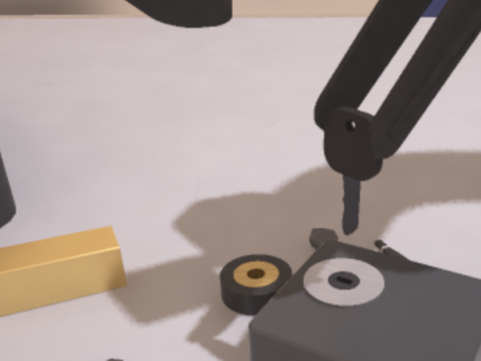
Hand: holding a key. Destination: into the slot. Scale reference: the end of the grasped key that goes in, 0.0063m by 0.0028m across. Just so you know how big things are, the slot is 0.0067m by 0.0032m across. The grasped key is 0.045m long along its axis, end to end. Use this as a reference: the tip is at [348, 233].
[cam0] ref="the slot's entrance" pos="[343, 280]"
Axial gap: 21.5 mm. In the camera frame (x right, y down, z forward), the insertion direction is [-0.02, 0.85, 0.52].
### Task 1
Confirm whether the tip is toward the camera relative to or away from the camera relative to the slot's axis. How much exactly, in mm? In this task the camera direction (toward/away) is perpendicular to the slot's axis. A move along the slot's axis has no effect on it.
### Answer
toward, 1 mm
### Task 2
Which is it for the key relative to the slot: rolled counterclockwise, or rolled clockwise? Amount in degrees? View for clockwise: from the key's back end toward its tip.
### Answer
Hard to tell from this view: somewhere between 27 deg clockwise and 6 deg counterclockwise. A closer look or another angle would help.
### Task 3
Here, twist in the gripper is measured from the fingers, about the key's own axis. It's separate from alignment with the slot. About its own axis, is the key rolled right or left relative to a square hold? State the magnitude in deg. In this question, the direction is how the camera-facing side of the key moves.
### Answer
Hard to tell from this view: somewhere between 20 deg left and 13 deg right. A closer look or another angle would help.
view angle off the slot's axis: 55 deg
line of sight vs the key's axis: 59 deg
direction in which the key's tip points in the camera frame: [-0.02, 0.85, 0.52]
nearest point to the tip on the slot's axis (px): [346, 231]
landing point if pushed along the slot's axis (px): [345, 282]
